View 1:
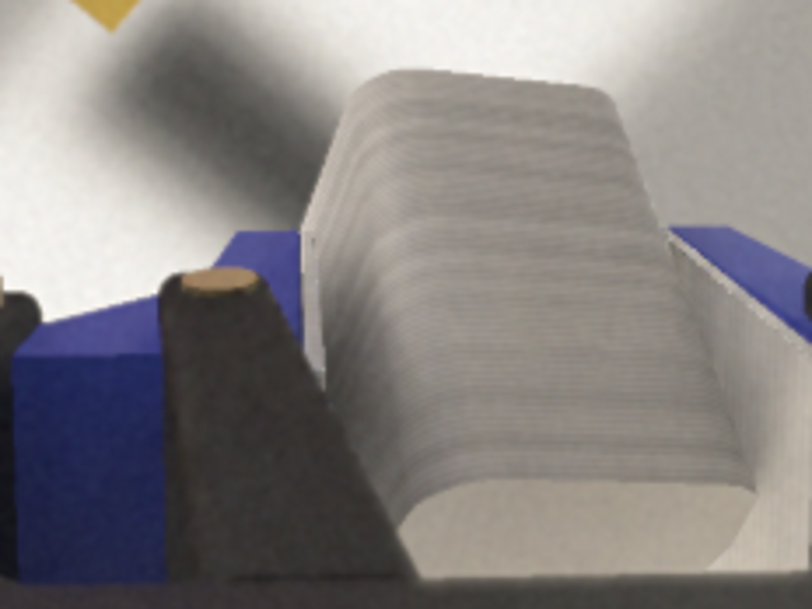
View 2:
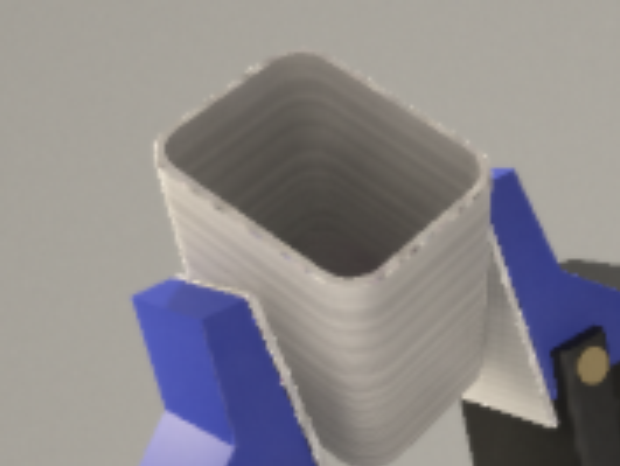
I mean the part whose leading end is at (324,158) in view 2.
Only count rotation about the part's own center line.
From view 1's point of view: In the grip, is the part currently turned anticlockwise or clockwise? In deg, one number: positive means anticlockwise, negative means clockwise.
-13
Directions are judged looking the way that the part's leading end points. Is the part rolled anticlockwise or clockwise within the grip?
Clockwise
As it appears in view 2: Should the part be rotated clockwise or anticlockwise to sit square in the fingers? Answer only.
Clockwise
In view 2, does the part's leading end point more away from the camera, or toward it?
Toward
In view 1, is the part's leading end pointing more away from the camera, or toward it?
Away
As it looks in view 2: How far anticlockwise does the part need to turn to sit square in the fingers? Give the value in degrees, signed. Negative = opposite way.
-13
